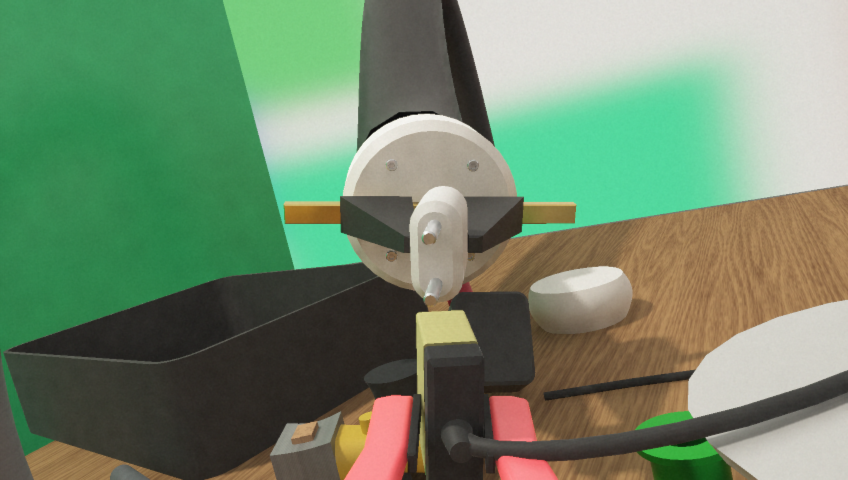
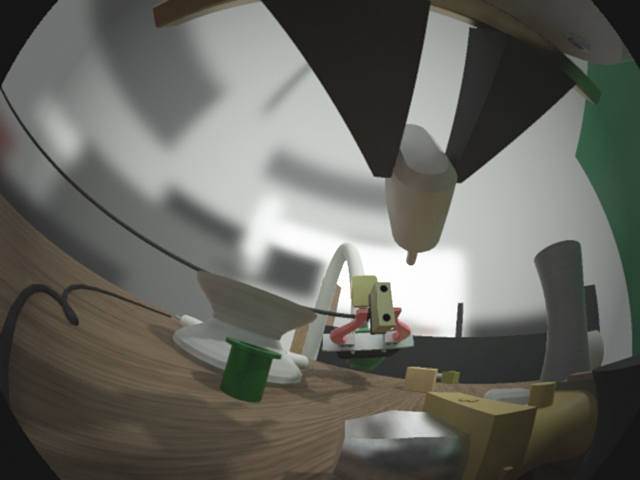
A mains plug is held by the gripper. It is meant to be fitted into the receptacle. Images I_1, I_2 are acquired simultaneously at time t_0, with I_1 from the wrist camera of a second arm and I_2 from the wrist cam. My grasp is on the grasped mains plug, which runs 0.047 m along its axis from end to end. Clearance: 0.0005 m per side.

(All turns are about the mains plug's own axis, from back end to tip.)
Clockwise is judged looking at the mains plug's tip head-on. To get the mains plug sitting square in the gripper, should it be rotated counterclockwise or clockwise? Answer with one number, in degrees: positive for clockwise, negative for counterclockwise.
+2

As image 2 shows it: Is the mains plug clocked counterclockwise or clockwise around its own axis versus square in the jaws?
clockwise

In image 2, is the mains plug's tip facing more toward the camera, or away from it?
away
